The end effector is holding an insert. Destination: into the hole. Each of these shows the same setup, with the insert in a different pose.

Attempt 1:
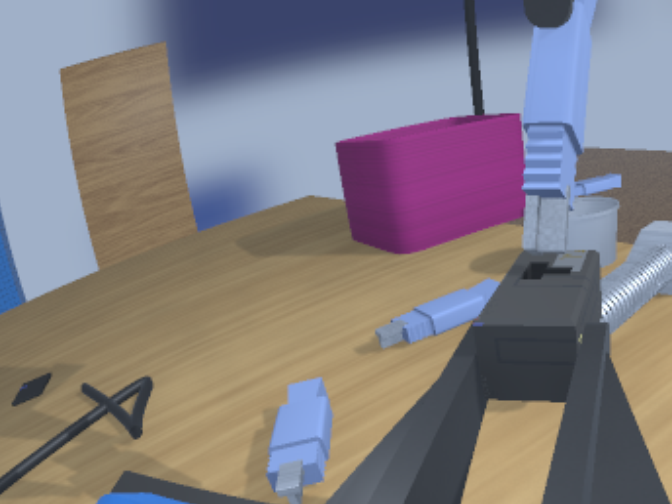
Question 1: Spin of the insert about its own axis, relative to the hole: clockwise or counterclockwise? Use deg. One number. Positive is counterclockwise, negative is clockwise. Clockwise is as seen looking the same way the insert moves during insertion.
0
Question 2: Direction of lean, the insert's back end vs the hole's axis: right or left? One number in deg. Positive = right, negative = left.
7
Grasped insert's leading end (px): [545, 252]
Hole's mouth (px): [548, 270]
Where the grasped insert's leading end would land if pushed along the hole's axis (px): [547, 271]
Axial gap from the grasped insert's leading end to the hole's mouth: 4.0 mm

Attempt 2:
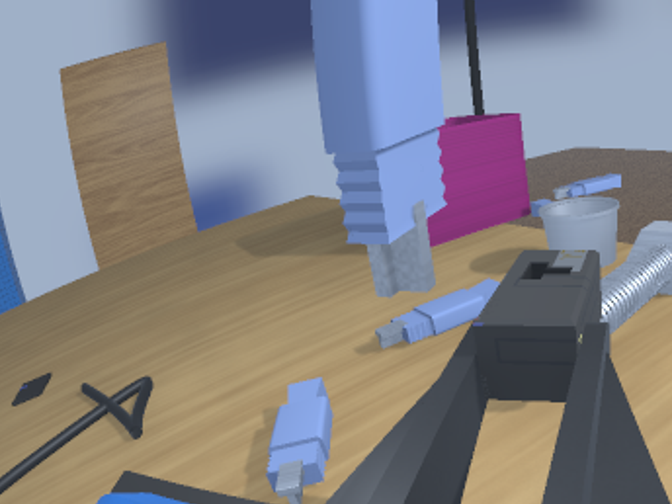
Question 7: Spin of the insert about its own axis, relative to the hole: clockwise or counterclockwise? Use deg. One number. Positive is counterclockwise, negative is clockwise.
-7
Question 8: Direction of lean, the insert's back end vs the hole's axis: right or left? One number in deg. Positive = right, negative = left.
-1
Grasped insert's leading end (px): [410, 287]
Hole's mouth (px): [548, 270]
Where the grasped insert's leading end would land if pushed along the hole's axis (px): [420, 341]
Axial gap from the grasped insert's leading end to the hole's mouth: 9.3 mm

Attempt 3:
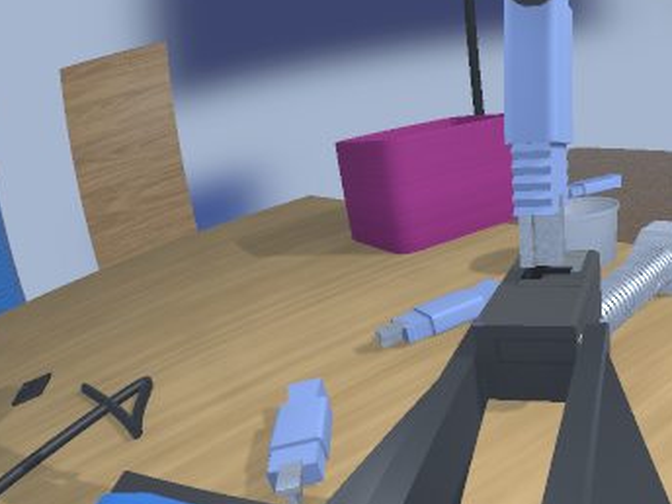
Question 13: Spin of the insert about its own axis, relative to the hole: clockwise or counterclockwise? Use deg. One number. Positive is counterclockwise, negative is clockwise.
0
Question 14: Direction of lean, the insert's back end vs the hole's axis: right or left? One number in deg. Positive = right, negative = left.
1
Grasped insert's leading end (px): [545, 264]
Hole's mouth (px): [548, 270]
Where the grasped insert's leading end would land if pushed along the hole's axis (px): [545, 274]
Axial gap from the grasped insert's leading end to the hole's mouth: 2.3 mm

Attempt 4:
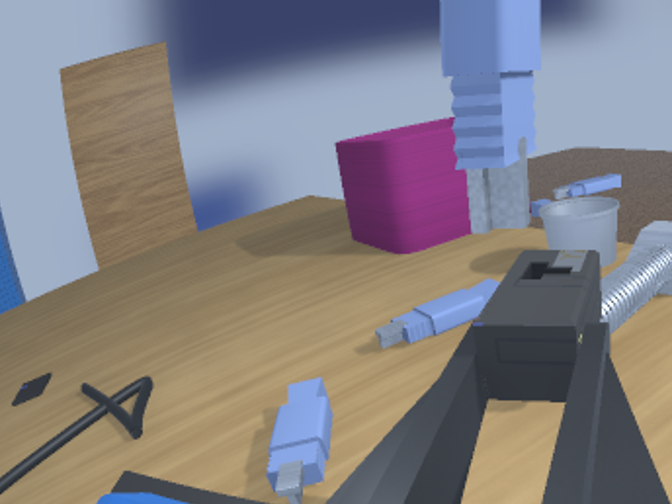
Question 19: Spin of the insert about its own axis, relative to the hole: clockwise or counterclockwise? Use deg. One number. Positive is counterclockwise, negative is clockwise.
-2
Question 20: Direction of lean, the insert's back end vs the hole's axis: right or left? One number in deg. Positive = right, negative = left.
0
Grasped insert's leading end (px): [503, 226]
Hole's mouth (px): [548, 270]
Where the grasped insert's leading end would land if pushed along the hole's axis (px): [513, 324]
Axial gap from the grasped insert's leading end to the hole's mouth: 16.7 mm

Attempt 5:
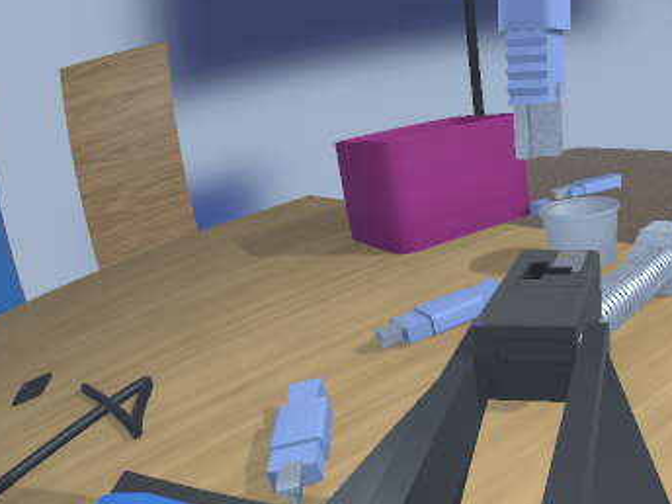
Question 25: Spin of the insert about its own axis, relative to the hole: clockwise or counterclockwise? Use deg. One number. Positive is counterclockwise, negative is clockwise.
0
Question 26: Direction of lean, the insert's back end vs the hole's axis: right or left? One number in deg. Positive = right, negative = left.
0
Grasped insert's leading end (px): [541, 155]
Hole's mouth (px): [548, 270]
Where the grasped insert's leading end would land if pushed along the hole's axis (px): [548, 270]
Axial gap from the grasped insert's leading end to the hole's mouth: 23.3 mm

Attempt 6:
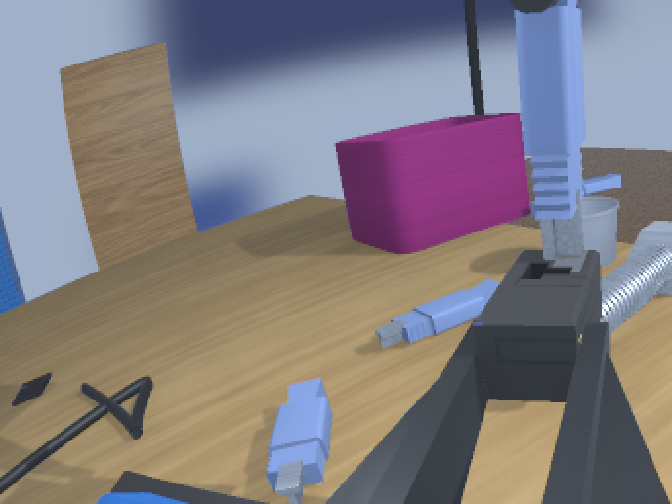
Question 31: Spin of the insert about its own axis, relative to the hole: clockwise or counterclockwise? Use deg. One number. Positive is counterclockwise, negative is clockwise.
0
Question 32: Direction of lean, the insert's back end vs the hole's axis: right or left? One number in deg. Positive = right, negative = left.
-1
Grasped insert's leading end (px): [565, 252]
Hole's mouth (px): [548, 270]
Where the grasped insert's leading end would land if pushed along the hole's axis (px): [565, 254]
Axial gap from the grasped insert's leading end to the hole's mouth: 0.3 mm

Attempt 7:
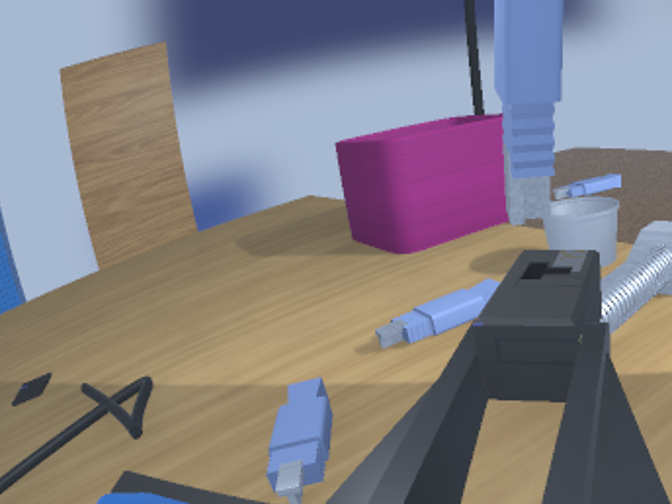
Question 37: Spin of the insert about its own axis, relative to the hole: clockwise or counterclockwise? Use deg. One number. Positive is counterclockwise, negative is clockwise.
21
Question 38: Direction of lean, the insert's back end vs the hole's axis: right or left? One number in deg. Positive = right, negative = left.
2
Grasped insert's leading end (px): [528, 216]
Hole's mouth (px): [548, 270]
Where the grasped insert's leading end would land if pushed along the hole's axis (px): [533, 276]
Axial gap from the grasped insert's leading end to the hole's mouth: 12.3 mm

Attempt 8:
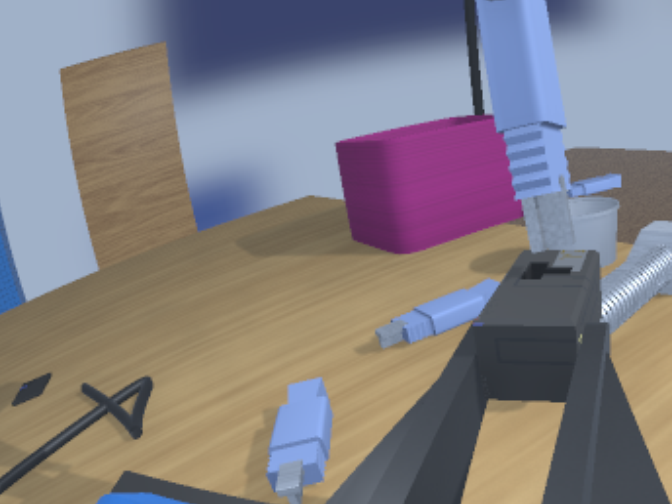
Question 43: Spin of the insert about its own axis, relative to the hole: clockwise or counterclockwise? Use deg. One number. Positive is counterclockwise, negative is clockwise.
-1
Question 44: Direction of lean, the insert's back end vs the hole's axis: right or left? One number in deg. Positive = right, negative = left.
-7
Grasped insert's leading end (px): [555, 246]
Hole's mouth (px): [548, 270]
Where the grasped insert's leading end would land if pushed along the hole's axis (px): [557, 272]
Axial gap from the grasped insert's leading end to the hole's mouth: 5.3 mm
